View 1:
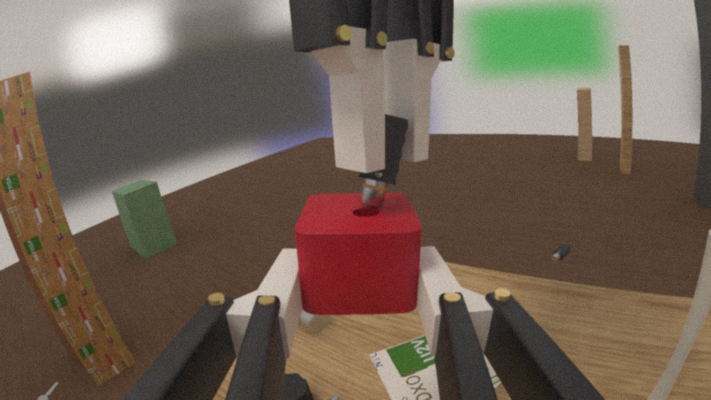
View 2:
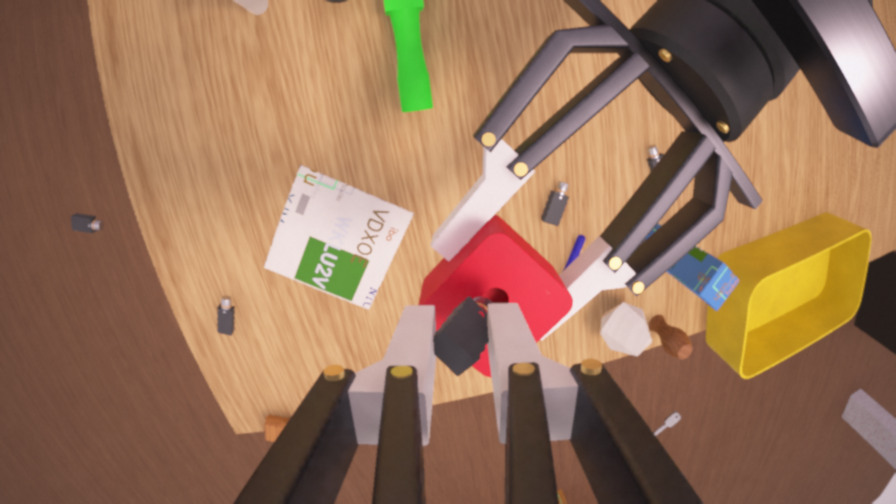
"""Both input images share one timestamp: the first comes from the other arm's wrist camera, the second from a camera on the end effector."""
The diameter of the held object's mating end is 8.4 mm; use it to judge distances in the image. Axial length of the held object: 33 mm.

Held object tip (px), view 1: [371, 204]
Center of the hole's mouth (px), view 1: [365, 212]
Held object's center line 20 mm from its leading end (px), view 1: [382, 150]
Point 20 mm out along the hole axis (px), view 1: [365, 155]
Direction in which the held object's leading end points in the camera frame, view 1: [-0.21, 0.97, 0.07]
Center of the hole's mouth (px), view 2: [495, 300]
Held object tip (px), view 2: [482, 307]
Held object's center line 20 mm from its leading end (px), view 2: [464, 334]
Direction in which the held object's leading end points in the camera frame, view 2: [0.33, -0.28, 0.90]
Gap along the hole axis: 1.4 mm
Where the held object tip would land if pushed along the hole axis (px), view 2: [482, 305]
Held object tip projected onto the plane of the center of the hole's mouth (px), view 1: [371, 208]
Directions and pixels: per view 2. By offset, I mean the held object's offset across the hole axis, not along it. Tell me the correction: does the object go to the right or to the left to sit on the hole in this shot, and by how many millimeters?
To the right, 4.7 millimeters
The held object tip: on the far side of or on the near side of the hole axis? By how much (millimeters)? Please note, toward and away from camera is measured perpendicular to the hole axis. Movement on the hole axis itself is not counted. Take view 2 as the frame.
1.1 mm to the far side
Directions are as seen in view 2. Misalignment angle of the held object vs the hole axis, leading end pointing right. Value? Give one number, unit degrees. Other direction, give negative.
18.1
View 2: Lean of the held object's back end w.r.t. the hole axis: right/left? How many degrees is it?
18.1 degrees left
